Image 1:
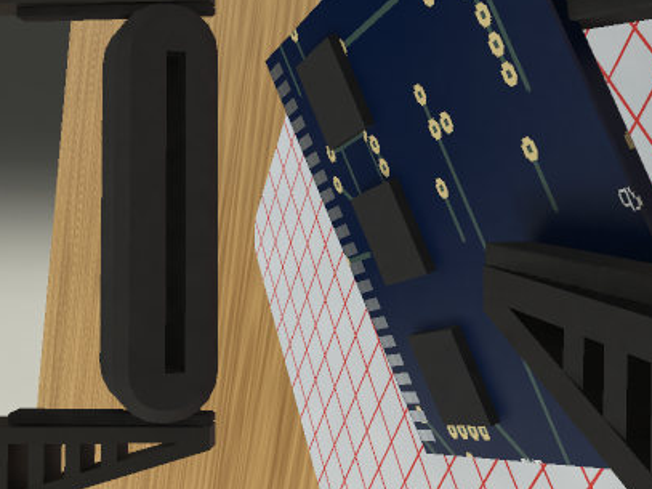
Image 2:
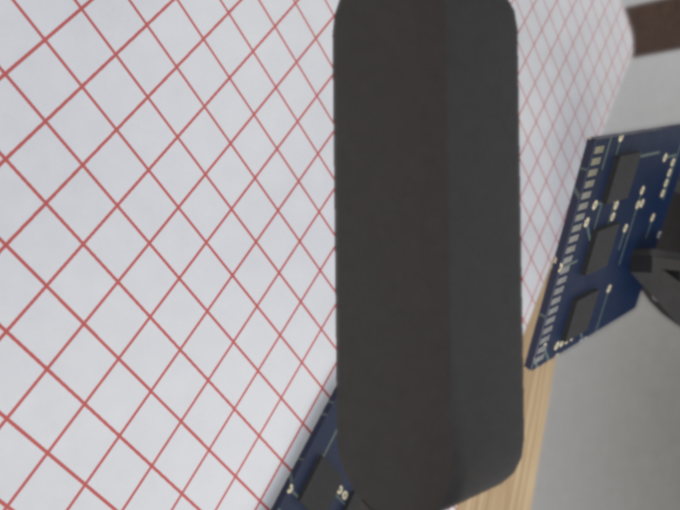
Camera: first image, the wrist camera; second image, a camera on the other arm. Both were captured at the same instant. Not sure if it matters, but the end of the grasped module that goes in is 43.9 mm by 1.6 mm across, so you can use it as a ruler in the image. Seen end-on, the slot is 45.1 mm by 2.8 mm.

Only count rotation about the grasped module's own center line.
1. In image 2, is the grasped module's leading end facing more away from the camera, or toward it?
Toward
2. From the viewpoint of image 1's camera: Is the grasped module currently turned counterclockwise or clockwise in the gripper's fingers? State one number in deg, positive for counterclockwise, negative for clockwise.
20
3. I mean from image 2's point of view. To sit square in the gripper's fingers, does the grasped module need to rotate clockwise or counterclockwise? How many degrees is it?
20° counterclockwise
